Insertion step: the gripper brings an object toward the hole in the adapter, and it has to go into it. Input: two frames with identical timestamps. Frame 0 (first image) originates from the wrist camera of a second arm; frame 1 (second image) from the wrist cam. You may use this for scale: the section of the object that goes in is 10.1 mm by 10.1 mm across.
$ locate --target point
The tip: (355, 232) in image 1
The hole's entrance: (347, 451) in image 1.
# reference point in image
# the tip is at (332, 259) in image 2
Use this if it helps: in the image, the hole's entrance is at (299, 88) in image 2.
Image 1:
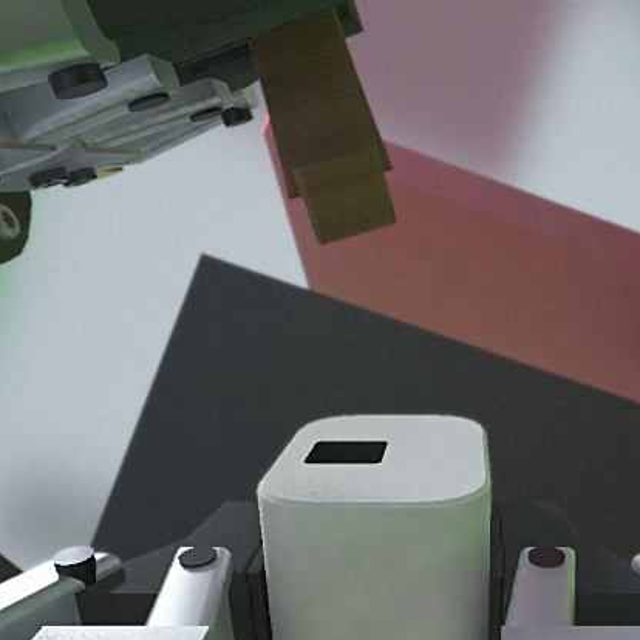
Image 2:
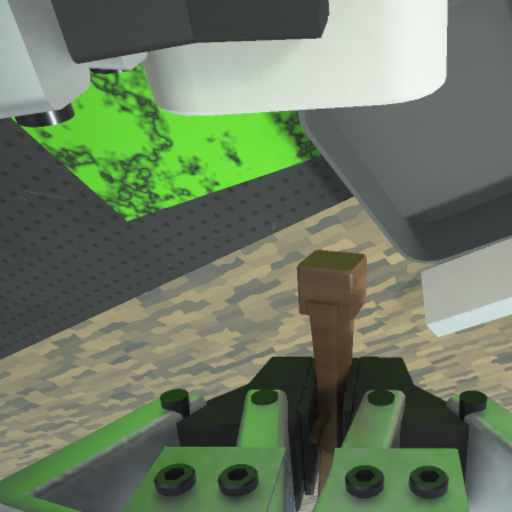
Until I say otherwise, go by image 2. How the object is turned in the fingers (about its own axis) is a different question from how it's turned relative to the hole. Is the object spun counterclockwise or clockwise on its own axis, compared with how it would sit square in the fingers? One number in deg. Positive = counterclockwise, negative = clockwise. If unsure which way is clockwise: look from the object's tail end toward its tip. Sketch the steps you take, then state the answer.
Across its tip, its midline runs from (306, 257) to (359, 262)
Square in the fingers, that would run from (305, 258) to (360, 260)
So it's rolled about 12° counterclockwise
Answer: 12

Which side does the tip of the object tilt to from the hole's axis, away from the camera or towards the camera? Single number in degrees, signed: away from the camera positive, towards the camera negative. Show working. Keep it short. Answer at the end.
Tip at (332, 259)
30 mm back along its center line: (335, 404)
If it were straight, that would be at (349, 381)
The difference has a component of 25.1 px towards the camera
At about 3.51 px/mm, that's 25.1 / 3.51 = 7.2 mm
Its tail end leans asin(7.2 / 30) = 14° that way, so its tip points away from the camera
Answer: 14

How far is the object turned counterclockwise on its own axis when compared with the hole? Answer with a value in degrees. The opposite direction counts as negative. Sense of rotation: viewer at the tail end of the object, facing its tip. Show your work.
Across its tip, its midline runs from (306, 257) to (359, 262)
Matched to the hole, that would run from (305, 258) to (360, 260)
So it's rolled about 13° counterclockwise
Answer: 13

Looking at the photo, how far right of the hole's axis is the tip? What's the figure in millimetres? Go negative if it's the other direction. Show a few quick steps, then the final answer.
Tip at (332, 259), hole at (299, 88)
Gap along the axis ≈ 28.7 mm
Pushed straight in, it lands at (308, 82)
Its miss has a component of 9.4 px right
Scale that way ≈ 7.33 px/mm
Offset = 9.4 / 7.33 = 1.3 mm
Answer: 1.3

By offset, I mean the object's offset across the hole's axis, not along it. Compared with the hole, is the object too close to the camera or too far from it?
Too far

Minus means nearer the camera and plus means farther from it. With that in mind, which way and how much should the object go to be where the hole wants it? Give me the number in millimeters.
-2.3 mm

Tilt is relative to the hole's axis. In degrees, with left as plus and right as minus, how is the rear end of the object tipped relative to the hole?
+7°
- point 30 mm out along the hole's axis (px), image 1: (334, 222)
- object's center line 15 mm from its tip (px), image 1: (315, 103)
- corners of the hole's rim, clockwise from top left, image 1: (317, 440), (388, 440), (381, 464), (301, 464)
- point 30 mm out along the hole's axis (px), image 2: (327, 274)
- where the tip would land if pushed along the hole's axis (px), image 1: (366, 449)
